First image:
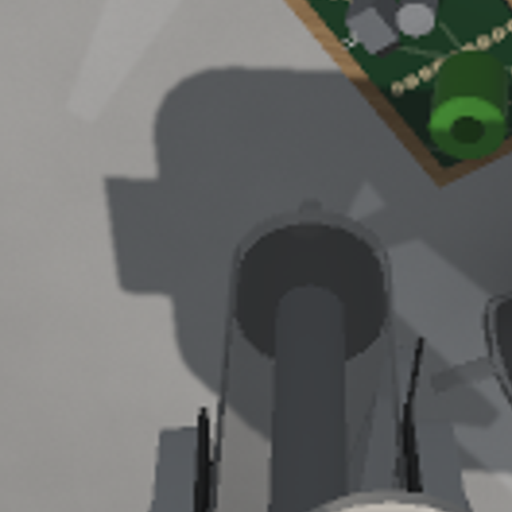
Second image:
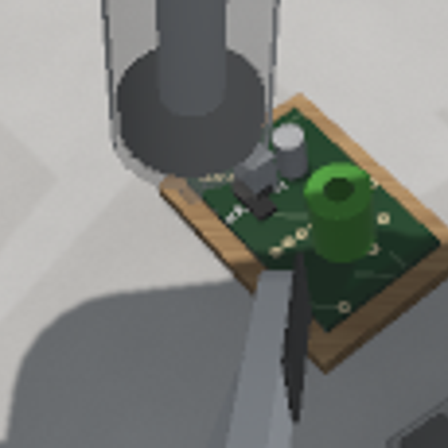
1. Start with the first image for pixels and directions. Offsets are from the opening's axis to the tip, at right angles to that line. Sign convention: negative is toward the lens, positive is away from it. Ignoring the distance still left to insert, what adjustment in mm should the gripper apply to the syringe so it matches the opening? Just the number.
-9.8
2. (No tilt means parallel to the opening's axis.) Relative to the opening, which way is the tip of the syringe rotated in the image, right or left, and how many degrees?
Left, 8 degrees
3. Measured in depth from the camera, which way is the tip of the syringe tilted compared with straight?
Away from the camera
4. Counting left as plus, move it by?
-19.8 mm
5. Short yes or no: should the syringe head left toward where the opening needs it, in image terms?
No
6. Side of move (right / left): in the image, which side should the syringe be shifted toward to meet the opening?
Right
